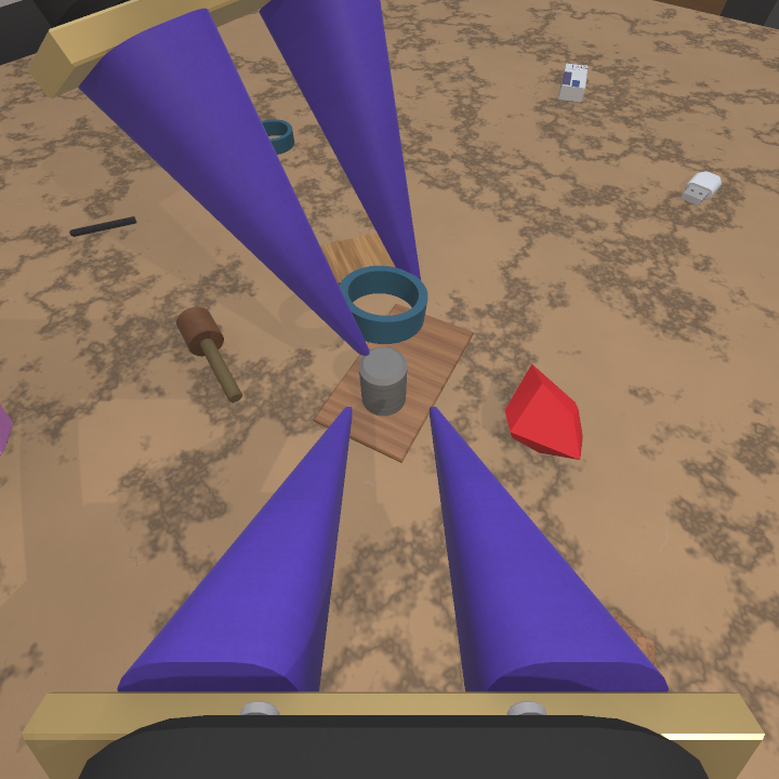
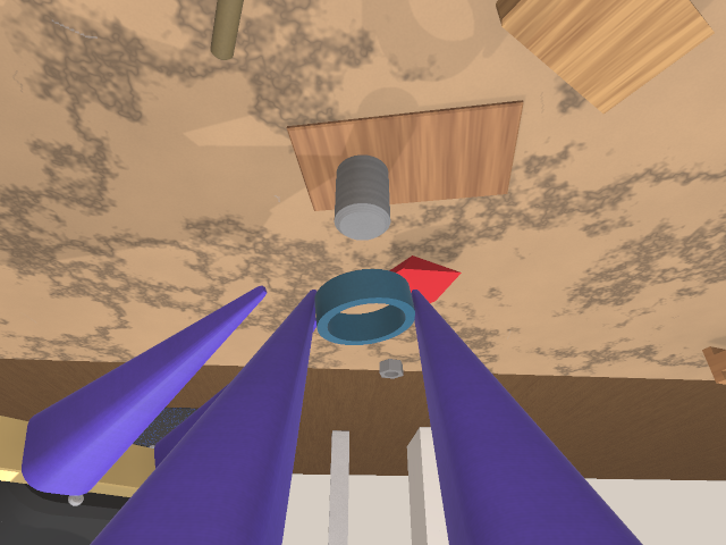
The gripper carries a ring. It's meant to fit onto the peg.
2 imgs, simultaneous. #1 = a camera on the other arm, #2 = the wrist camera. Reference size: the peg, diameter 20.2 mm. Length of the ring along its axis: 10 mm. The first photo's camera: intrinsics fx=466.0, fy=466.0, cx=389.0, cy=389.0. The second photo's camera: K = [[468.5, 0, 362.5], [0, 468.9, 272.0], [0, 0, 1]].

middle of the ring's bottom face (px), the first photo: (381, 314)
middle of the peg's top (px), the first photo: (382, 362)
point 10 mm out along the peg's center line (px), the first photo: (382, 347)
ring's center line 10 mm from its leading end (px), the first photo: (383, 292)
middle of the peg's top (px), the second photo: (362, 226)
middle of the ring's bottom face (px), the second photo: (362, 295)
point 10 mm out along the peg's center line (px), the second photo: (362, 249)
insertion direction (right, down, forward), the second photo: [0.00, -0.83, 0.55]
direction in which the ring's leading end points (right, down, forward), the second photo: [-0.13, -0.83, 0.55]
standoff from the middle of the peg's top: 28 mm
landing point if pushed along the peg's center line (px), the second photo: (362, 226)
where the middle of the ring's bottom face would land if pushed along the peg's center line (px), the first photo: (382, 362)
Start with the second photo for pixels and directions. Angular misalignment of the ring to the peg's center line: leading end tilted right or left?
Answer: left
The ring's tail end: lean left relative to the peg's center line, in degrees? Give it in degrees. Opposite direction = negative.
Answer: -8
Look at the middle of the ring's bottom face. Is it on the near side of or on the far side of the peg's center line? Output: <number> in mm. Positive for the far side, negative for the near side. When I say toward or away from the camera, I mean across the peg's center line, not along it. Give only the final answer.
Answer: 0
